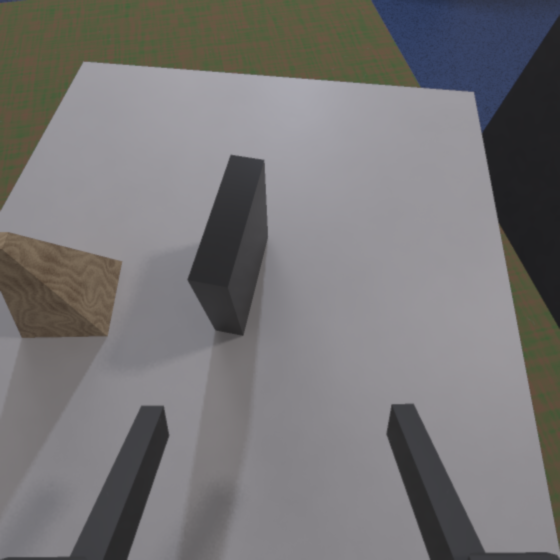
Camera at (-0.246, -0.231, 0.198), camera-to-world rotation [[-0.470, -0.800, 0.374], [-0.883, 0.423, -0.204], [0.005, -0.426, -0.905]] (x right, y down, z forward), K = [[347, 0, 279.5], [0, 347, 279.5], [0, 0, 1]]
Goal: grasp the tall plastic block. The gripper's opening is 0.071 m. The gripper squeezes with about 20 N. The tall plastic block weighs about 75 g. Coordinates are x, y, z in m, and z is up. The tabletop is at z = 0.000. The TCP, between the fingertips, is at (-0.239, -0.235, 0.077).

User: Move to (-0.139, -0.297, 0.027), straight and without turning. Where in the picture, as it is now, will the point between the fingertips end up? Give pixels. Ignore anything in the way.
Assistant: (292, 211)

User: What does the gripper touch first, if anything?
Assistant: The tall plastic block
